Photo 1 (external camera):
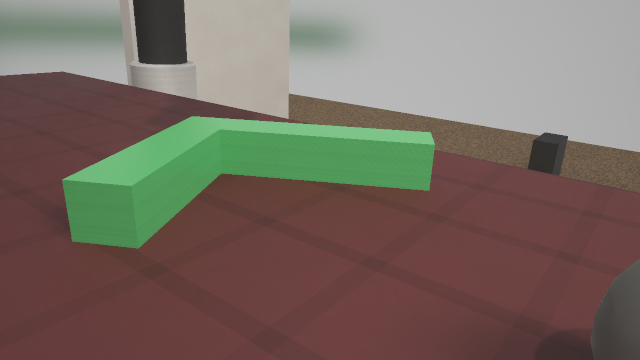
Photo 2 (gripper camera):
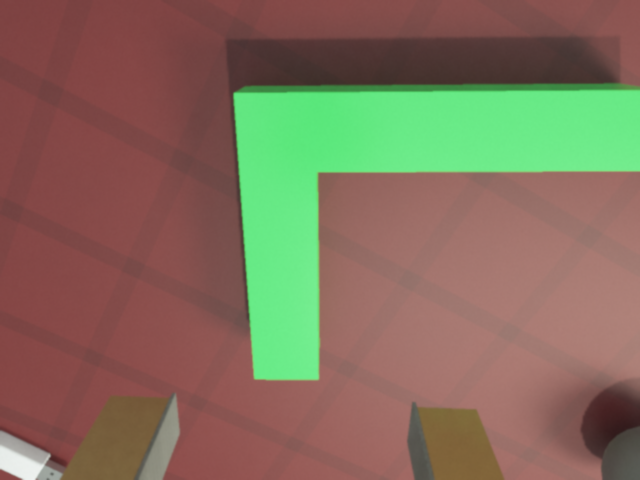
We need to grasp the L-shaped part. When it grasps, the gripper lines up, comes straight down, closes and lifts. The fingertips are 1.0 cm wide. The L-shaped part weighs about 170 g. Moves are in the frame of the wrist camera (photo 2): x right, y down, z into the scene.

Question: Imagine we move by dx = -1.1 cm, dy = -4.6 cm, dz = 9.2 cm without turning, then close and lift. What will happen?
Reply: The fingers miss it, and close on air.
